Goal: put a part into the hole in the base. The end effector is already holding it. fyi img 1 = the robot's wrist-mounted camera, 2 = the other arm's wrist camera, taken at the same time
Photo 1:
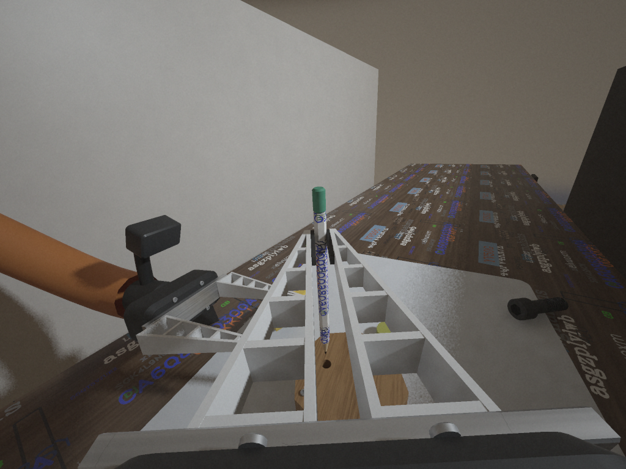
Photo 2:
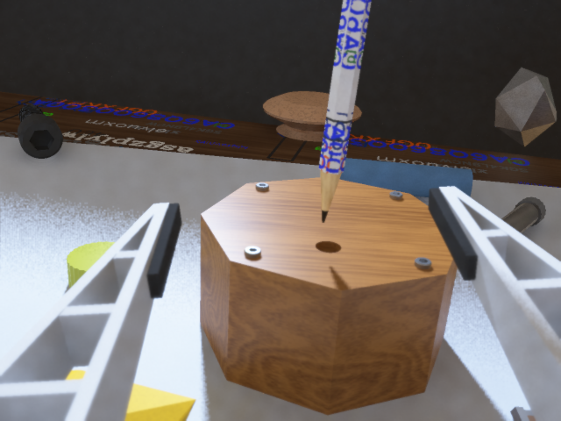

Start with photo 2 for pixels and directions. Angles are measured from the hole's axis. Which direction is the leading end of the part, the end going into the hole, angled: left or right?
left
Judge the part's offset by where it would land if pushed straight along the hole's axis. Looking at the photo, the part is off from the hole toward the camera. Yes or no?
Yes
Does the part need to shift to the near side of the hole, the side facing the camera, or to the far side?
far
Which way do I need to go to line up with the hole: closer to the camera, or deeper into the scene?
Deeper into the scene.
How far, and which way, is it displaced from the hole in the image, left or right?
2.3 mm left
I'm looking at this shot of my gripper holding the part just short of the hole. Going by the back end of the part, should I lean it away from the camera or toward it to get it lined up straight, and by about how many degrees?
Toward the camera, 2°
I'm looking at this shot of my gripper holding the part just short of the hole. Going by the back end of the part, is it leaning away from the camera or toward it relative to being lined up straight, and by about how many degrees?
Away from the camera, 2°
